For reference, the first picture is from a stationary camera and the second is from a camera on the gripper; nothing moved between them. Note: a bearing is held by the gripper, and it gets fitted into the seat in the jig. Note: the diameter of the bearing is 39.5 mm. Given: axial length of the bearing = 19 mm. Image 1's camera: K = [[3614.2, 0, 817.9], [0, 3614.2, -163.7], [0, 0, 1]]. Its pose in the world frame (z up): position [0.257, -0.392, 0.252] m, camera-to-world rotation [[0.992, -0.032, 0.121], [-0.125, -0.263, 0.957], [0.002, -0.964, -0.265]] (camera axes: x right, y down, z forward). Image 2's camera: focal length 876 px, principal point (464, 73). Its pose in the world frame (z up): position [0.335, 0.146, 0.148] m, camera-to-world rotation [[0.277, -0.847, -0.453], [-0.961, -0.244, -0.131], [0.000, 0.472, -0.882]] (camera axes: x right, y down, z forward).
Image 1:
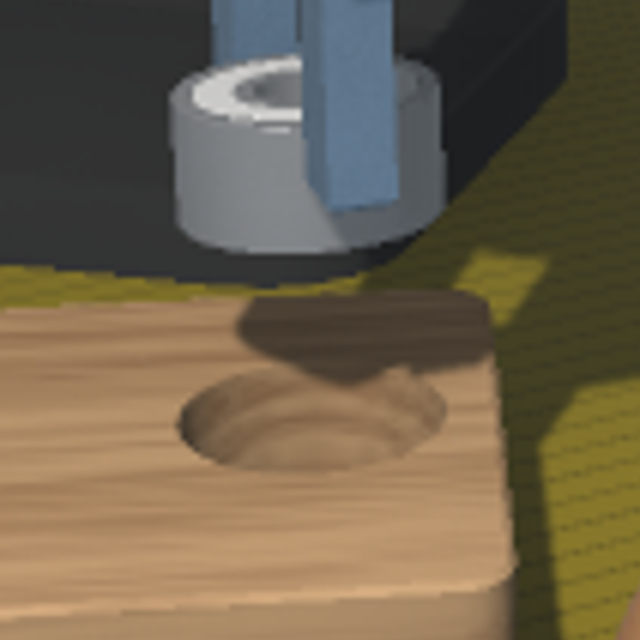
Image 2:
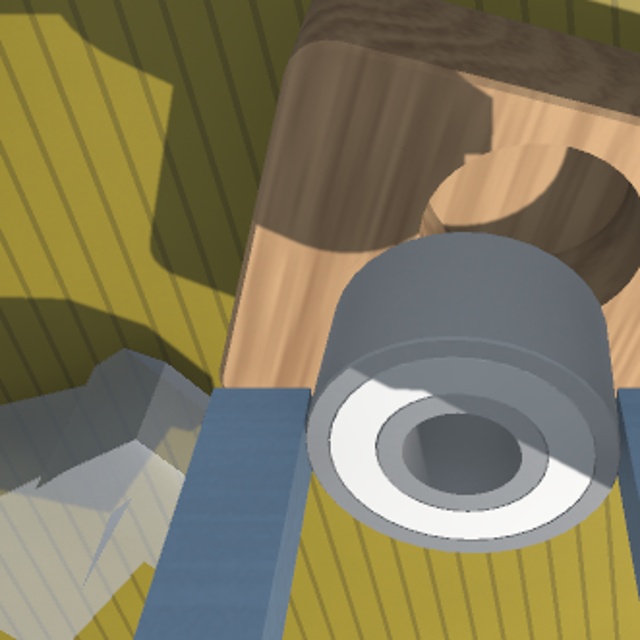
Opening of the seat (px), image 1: (312, 416)
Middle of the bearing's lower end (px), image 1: (311, 210)
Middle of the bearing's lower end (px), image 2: (469, 341)
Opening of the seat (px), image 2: (533, 240)
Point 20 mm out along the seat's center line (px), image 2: (543, 323)
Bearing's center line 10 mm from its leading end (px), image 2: (465, 396)
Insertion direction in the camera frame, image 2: [0.00, -0.47, 0.88]
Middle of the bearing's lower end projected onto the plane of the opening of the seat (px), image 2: (468, 221)
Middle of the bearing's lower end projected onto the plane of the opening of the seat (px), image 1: (318, 382)

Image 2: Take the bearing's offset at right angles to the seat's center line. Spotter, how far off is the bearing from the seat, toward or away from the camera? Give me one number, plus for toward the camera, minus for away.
+4.8 mm

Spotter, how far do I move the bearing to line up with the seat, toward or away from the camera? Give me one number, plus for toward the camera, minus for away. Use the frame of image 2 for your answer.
-4.8 mm

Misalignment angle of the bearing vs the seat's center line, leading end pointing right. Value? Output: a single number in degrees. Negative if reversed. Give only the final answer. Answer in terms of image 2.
3.2

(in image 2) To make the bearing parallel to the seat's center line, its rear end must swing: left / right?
Right

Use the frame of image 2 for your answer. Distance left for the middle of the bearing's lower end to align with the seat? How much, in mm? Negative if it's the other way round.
-11.1
